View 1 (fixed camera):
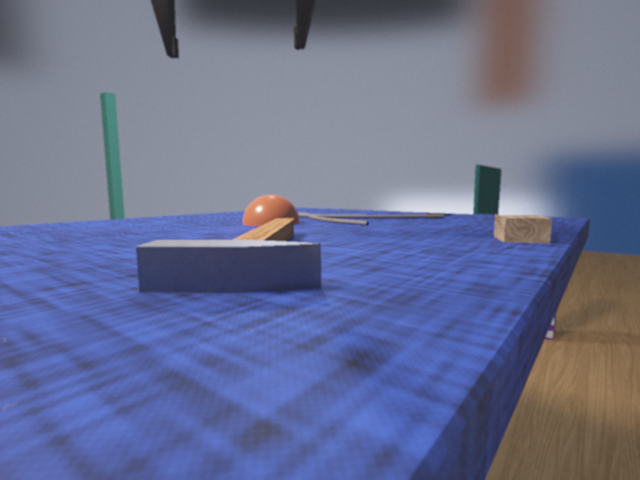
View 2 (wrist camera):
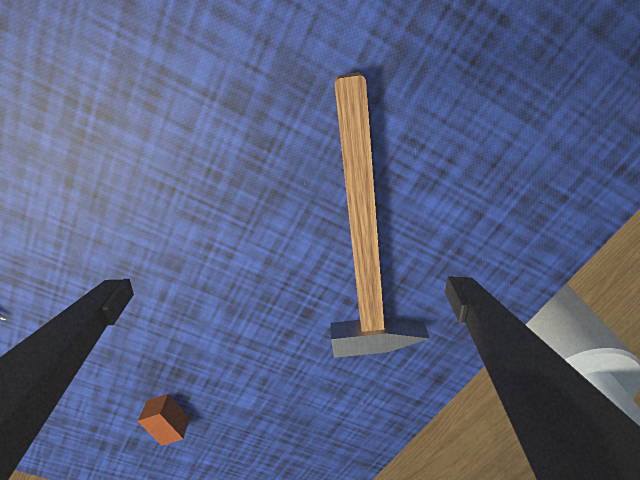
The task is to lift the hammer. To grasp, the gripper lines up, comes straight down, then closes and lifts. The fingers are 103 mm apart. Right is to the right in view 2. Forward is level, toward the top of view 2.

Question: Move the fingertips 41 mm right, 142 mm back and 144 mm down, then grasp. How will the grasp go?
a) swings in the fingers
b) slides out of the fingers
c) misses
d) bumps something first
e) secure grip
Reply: e

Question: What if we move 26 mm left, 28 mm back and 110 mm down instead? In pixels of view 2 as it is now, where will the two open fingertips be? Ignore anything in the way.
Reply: (173, 218) and (345, 217)

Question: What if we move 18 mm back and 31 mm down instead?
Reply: (171, 278) and (418, 277)
